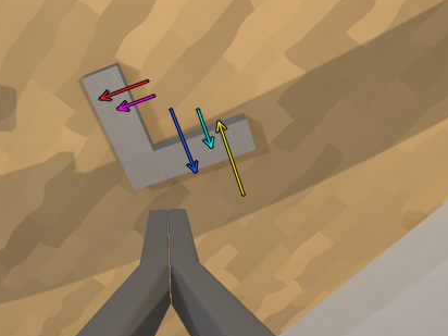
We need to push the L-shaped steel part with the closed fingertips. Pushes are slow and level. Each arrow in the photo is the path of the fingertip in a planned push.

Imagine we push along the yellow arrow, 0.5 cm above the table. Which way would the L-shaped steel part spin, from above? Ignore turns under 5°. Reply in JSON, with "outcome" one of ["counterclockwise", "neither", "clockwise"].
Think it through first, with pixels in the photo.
The push goes from [243, 194] to [218, 121].
In the photo, it goes mostly up.
The center of mass is at [160, 137].
The push's line passes right of the center of mass.
Pushing up, right of the center of mass, turns it counterclockwise.
Answer: {"outcome": "counterclockwise"}
